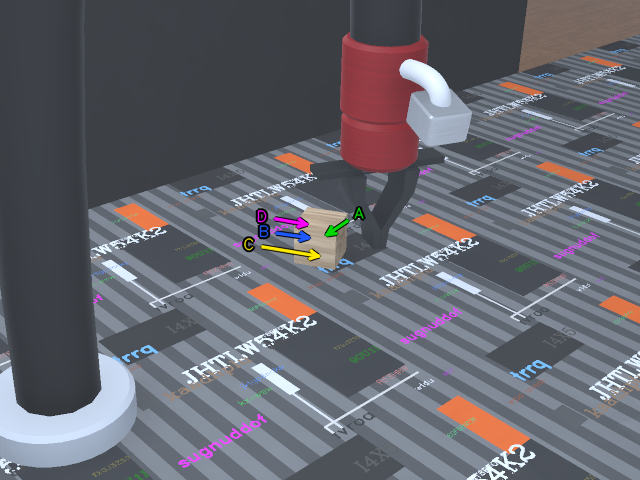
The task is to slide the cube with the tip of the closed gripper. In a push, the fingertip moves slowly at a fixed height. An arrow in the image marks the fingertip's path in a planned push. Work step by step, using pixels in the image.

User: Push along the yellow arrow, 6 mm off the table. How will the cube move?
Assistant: Center of mass: (320, 237)
Path: (262, 246) to (318, 256)
Looking along the push, its line passes 11 mm right of the center of mass.
Pushing on the right turns it counterclockwise.
Answer: It slides, and turns counterclockwise by about 40° (seen from above).
